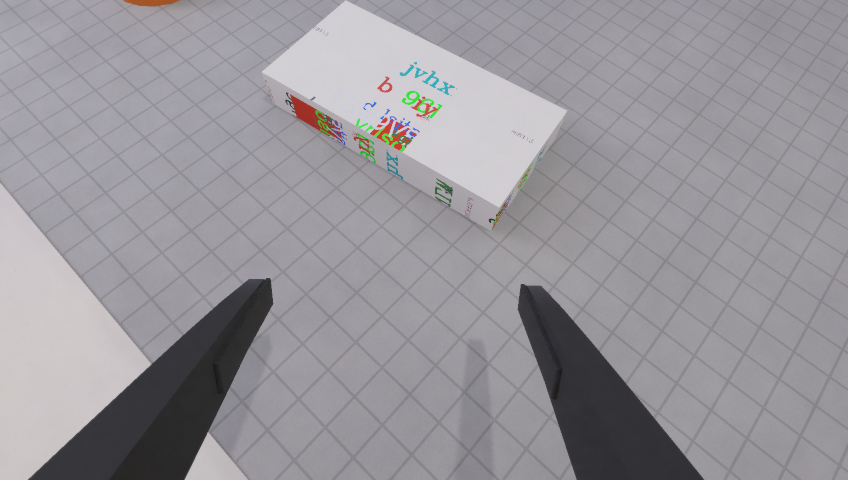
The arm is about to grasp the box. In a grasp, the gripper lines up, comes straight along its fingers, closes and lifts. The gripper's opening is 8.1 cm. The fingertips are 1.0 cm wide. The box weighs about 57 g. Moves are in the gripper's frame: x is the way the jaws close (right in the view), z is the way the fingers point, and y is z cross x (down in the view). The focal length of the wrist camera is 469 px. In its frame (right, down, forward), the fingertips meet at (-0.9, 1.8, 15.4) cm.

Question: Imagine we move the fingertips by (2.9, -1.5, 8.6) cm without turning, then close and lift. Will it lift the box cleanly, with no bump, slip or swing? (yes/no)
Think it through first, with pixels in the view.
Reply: Open fingertips: (380, 178) and (546, 183)
Their height above the table: 1.3 cm
Way in: clear.
The fingers overlap it by 2.0 cm from their tips.
They meet a corner or a slope.
That's too steep for friction to hold.
Answer: no
